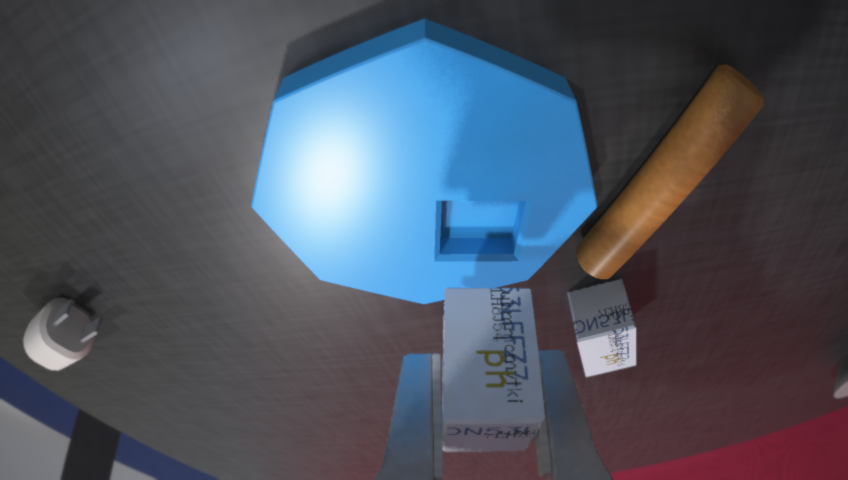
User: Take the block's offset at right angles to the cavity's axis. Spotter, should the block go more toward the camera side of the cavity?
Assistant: Yes
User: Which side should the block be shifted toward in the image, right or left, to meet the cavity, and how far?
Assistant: Right, 0.9 mm
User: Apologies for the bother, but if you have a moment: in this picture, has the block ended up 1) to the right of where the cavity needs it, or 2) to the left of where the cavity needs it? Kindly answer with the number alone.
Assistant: 2
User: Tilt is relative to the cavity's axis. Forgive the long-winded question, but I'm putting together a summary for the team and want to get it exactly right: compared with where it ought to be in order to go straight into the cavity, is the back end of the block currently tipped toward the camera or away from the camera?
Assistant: Toward
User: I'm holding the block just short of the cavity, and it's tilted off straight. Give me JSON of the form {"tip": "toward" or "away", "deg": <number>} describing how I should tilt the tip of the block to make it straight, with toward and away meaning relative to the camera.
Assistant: {"tip": "toward", "deg": 3}
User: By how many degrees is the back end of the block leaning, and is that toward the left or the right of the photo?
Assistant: 2°, toward the left.
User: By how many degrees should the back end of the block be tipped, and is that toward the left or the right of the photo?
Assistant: 2°, toward the right.
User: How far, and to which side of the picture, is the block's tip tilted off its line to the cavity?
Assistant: 2° to the right
